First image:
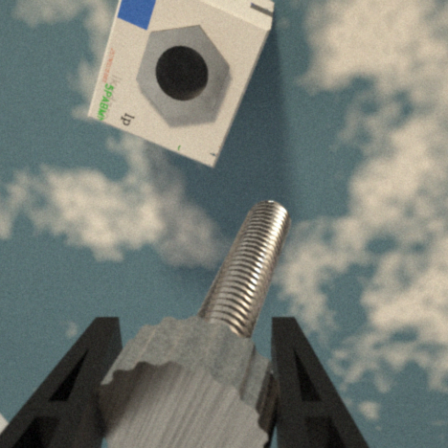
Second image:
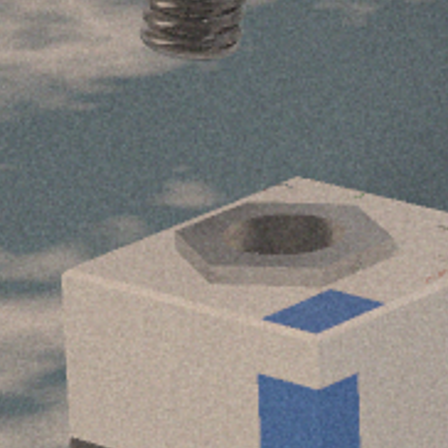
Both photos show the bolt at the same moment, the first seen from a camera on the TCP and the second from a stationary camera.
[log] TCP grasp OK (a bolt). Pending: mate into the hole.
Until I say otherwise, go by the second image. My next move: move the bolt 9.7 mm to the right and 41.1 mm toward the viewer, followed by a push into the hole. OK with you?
No. Tilt the bolt's tail end 9 degrees to the left and 3 degrees away from the viewer, pivoting on its tip. Then make that move, and push it straight in.
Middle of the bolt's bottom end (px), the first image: (269, 219)
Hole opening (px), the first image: (181, 73)
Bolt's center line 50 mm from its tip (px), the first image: (223, 327)
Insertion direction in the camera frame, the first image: [0.07, -0.52, 0.85]
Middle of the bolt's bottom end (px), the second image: (189, 43)
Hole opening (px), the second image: (283, 234)
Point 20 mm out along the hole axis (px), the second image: (277, 58)
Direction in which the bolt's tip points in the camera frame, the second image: [-0.09, 0.89, 0.45]
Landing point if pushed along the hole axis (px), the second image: (192, 121)
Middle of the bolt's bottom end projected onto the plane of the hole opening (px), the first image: (270, 205)
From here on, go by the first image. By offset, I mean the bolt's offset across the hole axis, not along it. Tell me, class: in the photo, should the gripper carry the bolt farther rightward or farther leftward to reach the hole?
It should carry it farther leftward.
